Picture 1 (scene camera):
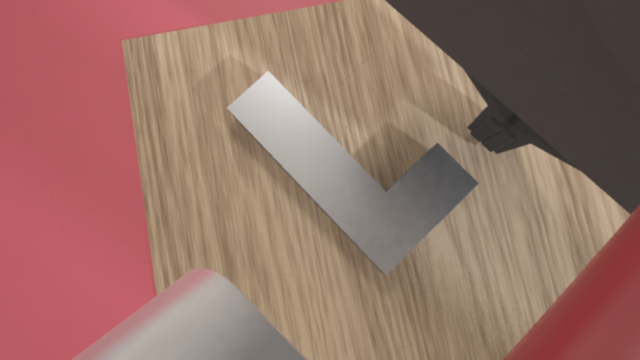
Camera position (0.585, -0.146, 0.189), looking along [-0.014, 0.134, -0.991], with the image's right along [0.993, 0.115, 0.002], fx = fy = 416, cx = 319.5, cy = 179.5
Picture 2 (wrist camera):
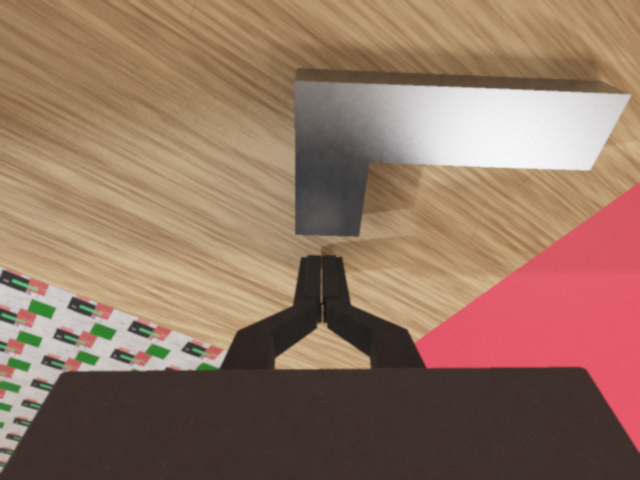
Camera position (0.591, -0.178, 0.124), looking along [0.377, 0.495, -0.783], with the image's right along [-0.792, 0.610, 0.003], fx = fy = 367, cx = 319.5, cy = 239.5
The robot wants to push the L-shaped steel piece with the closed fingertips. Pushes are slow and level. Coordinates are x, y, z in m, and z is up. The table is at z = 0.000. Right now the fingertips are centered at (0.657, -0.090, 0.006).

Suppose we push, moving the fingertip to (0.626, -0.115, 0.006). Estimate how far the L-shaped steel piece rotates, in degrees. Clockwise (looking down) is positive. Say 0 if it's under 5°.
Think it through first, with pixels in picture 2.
The push goes from (321, 268) to (347, 191).
In picture 2, it goes mostly up.
The center of mass is at (416, 139).
The push's line passes left of the center of mass.
Pushing up, left of the center of mass, turns it clockwise.
Answer: 9

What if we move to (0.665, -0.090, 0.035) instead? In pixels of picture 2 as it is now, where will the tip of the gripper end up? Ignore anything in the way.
(305, 329)
